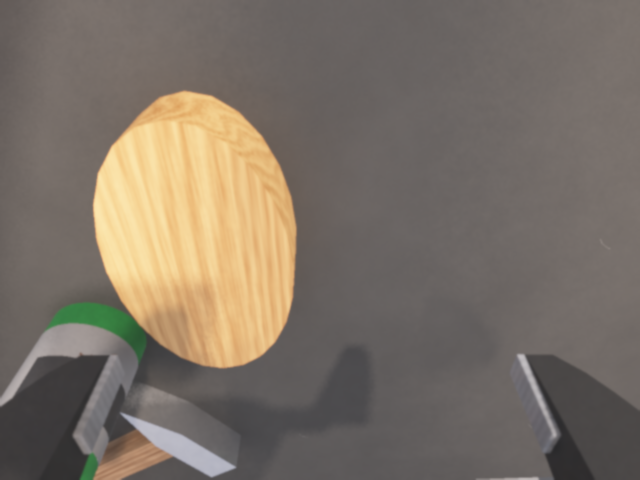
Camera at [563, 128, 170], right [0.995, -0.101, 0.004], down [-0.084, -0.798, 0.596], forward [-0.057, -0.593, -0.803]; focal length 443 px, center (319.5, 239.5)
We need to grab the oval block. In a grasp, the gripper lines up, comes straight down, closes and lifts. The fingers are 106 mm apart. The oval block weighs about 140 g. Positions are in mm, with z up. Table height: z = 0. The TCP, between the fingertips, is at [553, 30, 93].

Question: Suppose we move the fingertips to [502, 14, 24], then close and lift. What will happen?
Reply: It's held firmly, and lifts cleanly.
